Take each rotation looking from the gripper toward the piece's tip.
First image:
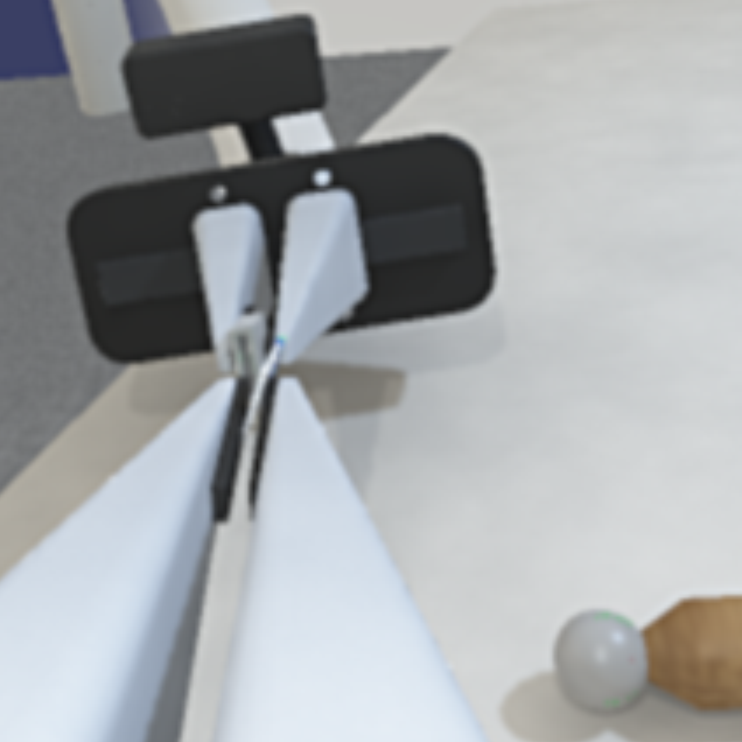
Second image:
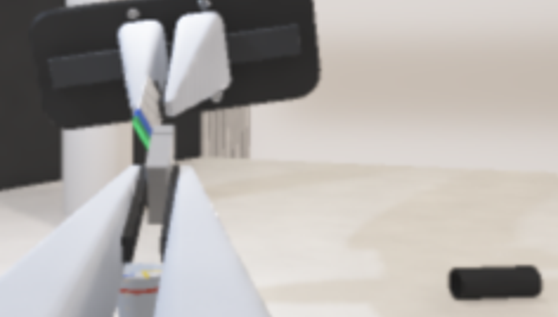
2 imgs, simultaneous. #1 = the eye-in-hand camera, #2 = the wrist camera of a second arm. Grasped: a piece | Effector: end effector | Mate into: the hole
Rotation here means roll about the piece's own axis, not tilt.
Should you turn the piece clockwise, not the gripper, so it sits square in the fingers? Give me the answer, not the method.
No
